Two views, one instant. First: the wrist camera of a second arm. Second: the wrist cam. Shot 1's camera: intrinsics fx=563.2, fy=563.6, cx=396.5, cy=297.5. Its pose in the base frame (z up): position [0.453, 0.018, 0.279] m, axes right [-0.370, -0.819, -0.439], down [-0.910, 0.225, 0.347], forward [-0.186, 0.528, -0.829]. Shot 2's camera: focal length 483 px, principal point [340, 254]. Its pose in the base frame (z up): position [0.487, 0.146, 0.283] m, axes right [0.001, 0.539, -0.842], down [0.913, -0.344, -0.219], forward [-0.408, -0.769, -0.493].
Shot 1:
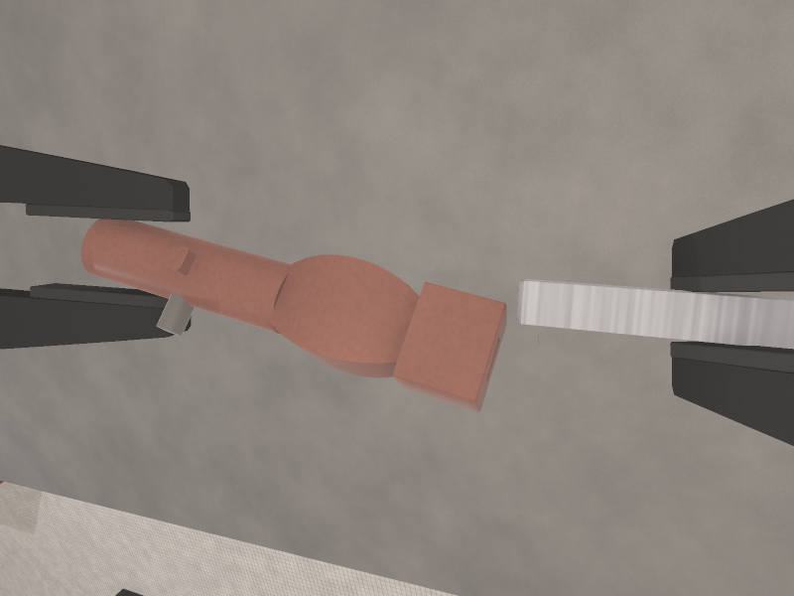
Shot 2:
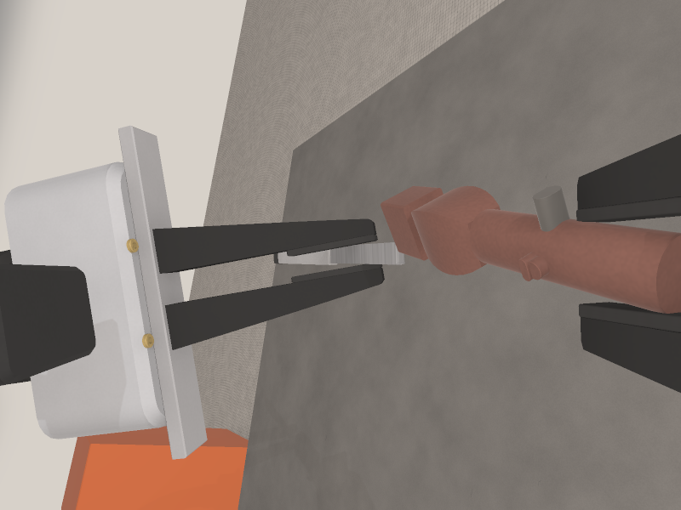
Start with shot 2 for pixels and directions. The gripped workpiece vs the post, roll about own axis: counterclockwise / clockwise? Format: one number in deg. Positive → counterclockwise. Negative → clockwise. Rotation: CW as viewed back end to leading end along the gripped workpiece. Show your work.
Across its leading end, its midline runs from [397, 193] to [415, 243]
Matched to the post, that would run from [408, 191] to [404, 246]
So it's rolled about 27° counterclockwise
Answer: 27
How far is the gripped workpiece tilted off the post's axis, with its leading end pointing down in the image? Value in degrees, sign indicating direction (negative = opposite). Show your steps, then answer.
Leading end at [406, 219]
50 mm back along its center line: [538, 246]
If it were straight, that would be at [542, 199]
The difference has a component of 47.0 px down in the image
At about 5.3 px/mm, that's 47.0 / 5.3 = 8.9 mm
Its back end leans asin(8.9 / 50) = 10° that way, so its leading end points up in the image
Answer: -10
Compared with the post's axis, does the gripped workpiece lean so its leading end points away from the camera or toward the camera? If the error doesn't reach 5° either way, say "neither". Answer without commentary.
neither
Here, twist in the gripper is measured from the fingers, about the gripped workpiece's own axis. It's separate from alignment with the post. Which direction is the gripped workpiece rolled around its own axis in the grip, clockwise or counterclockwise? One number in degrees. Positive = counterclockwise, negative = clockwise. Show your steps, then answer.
Across its leading end, its midline runs from [397, 193] to [415, 243]
Square in the fingers, that would run from [408, 191] to [404, 246]
So it's rolled about 26° counterclockwise
Answer: 26
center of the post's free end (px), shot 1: [518, 300]
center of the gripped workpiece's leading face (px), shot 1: [493, 359]
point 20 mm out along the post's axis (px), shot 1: [393, 290]
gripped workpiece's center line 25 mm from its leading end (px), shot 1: [348, 317]
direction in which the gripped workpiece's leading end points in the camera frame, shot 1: [0.93, 0.26, -0.27]
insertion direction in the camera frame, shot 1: [0.95, 0.08, -0.31]
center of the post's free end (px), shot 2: [401, 253]
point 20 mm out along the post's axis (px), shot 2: [441, 252]
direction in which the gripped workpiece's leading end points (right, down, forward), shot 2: [-0.37, -0.17, 0.91]
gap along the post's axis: 3.3 mm
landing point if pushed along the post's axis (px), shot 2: [400, 220]
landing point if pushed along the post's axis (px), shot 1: [514, 362]
